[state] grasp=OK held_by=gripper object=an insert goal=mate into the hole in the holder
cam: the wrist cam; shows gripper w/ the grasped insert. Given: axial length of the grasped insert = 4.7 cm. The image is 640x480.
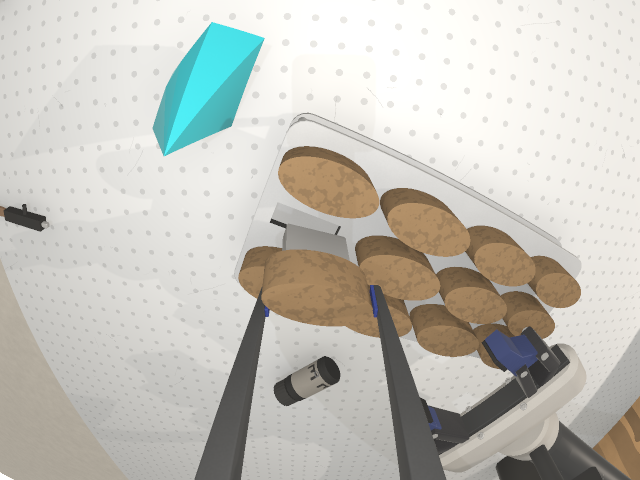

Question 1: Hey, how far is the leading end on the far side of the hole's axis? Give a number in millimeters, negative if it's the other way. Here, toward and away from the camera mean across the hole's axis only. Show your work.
Leading end at (314, 236), hole at (305, 224)
Gap along the axis ≈ 5.3 mm
Pushed straight in, it lands at (314, 231)
Its miss has a component of 6.6 px farther from the camera
Scale that way ≈ 1.78 px/mm
Offset = 6.6 / 1.78 = 3.7 mm
Answer: 3.7
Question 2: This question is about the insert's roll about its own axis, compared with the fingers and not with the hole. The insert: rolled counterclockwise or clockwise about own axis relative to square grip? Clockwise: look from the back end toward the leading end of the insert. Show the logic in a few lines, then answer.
Across its leading end, its midline runs from (286, 229) to (341, 242)
Square in the fingers, that would run from (285, 237) to (343, 235)
So it's rolled about 18° clockwise
Answer: Clockwise
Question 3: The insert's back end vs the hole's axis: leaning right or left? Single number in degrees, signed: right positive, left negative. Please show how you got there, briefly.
Leading end at (314, 236)
30 mm back along its center line: (317, 277)
If it were straight, that would be at (314, 268)
The difference has a component of 3.3 px right
At about 2.37 px/mm, that's 3.3 / 2.37 = 1.4 mm
Its back end leans asin(1.4 / 30) = 3° that way, so its leading end points left
Answer: 3
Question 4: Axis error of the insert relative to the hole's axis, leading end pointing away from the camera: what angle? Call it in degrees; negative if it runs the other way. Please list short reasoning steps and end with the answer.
Leading end at (314, 236)
30 mm back along its center line: (317, 277)
If it were straight, that would be at (314, 268)
The difference has a component of 9.1 px farther from the camera
At about 1.98 px/mm, that's 9.1 / 1.98 = 4.6 mm
Its back end leans asin(4.6 / 30) = 9° that way, so its leading end points closer to the camera
Answer: -9
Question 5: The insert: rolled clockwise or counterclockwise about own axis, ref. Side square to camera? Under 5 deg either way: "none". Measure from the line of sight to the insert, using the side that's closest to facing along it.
Clockwise
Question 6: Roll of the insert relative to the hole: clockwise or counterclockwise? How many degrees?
5 deg counterclockwise
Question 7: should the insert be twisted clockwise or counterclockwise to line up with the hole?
clockwise
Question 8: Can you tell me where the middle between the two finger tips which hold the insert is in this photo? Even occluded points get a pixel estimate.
(321, 288)
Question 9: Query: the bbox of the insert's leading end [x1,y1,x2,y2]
[284, 223, 343, 247]
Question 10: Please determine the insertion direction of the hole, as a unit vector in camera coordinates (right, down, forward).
[-0.01, -0.46, 0.89]
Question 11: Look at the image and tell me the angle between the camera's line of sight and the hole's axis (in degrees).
25
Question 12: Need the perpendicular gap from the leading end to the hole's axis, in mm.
5.9
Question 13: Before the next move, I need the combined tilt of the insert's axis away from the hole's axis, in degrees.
9
